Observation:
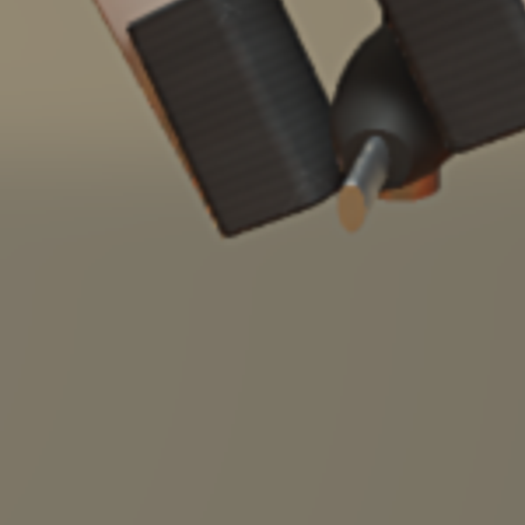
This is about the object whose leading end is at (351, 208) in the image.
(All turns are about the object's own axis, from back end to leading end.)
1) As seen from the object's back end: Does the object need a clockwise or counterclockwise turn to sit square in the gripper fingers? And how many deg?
27° clockwise
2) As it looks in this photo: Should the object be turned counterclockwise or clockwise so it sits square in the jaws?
Counterclockwise
